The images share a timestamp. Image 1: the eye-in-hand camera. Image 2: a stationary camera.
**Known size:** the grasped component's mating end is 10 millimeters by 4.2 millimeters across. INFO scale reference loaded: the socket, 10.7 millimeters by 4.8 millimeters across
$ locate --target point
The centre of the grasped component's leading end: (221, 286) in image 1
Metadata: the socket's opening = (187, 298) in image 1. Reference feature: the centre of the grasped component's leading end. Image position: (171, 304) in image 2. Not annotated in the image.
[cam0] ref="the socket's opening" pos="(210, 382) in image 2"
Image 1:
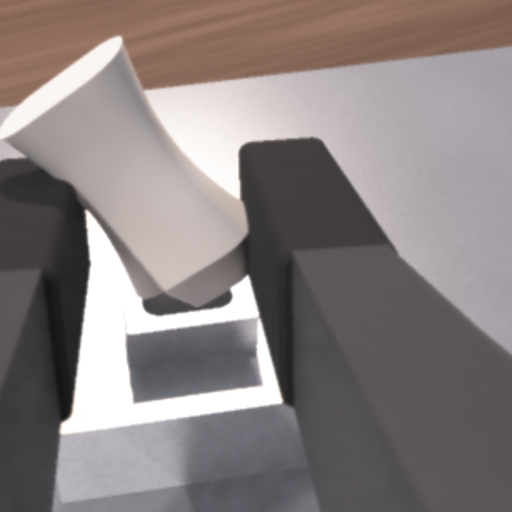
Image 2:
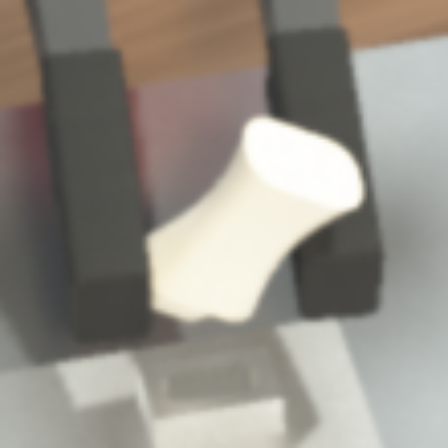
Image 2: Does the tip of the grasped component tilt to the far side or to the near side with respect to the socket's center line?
Far side
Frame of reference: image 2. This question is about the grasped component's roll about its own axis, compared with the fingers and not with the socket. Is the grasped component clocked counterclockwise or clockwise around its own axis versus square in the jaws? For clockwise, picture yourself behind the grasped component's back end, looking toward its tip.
Clockwise
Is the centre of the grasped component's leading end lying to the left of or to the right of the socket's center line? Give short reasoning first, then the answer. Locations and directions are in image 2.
Tip at (171, 304), socket at (210, 382)
Gap along the axis ≈ 6.8 mm
Pushed straight in, it lands at (173, 348)
Its miss has a component of 36.2 px left
Scale that way ≈ 8.91 px/mm
Offset = 36.2 / 8.91 = 4.1 mm
So: Left
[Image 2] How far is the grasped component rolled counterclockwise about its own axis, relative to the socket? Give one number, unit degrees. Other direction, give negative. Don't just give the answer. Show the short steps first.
Across its tip, its midline runs from (145, 295) to (197, 312)
Matched to the socket, that would run from (145, 297) to (197, 310)
So it's rolled about 6° clockwise
So: -6
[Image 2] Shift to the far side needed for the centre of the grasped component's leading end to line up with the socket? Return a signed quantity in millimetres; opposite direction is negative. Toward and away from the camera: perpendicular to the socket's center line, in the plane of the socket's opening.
-5.7
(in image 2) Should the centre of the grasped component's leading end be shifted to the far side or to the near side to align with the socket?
Near side
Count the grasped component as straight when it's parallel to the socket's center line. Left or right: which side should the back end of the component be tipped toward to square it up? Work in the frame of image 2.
Left
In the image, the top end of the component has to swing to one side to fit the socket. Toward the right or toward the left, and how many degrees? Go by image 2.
Toward the left, 33°
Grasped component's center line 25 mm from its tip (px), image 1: (72, 104)
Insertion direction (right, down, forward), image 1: [0.06, 0.77, 0.63]
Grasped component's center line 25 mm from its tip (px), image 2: (293, 175)
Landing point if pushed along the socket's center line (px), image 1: (222, 333)
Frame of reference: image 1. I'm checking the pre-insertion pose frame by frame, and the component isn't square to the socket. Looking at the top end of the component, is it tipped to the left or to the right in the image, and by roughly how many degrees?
To the left, about 33°
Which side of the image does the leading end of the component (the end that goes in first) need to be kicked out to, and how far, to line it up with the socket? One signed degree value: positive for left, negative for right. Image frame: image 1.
33°
